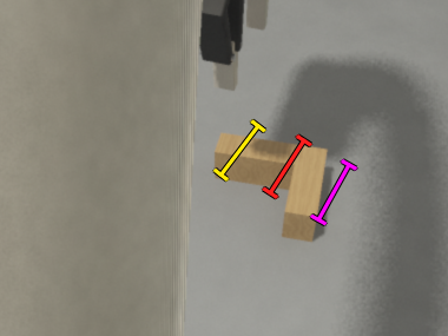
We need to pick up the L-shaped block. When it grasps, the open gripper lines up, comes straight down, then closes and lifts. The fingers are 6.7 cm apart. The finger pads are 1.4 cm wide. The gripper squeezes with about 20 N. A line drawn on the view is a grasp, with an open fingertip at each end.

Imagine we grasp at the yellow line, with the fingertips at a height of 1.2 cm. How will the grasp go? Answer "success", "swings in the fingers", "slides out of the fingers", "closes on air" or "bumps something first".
success
